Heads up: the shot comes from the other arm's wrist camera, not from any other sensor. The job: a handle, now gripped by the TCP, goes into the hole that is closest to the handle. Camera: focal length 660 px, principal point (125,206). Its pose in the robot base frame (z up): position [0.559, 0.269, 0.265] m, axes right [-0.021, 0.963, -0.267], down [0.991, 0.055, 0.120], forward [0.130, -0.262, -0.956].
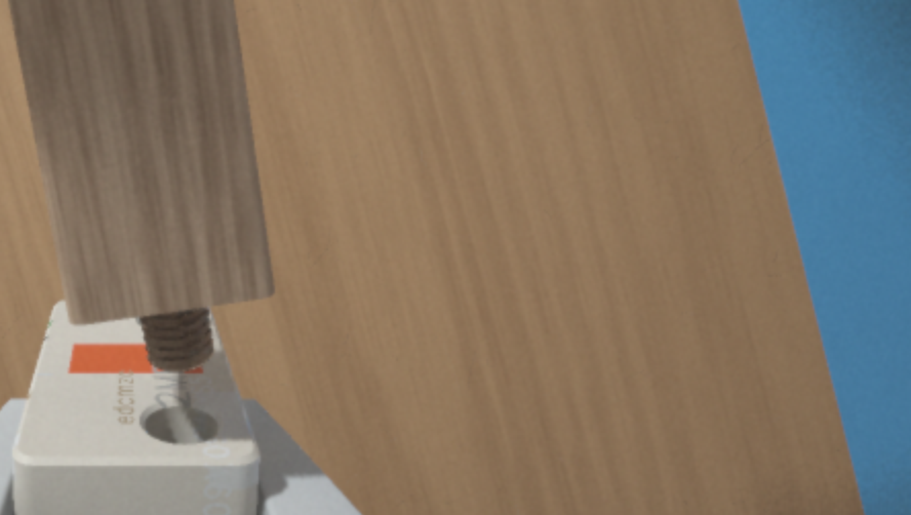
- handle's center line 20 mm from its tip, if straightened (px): (183,219)
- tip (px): (180,354)
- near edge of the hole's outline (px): (180,441)
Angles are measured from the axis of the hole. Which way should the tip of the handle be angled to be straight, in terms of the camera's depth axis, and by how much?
Toward the camera, 7.4°
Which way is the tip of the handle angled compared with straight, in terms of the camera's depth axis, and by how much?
Away from the camera, 7.4°
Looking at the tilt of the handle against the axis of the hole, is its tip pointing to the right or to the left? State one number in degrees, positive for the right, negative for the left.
9.1
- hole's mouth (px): (181,420)
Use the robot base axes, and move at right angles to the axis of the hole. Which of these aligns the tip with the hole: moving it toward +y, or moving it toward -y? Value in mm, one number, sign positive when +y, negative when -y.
1
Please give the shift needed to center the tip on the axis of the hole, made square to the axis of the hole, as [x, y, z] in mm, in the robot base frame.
[0.1, 0.5, 1.6]
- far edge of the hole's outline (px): (181,402)
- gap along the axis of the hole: 10 mm
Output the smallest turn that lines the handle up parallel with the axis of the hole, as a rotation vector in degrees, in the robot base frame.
[-1, -9, -8]
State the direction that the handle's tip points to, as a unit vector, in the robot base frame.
[0.96, 0.13, -0.24]
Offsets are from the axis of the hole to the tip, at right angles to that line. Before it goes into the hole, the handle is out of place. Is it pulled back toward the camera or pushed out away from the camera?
Pushed out
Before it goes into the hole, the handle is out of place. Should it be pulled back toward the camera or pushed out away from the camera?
Pulled back
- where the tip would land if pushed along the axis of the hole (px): (179,414)
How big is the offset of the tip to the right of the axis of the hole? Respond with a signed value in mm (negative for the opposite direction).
0
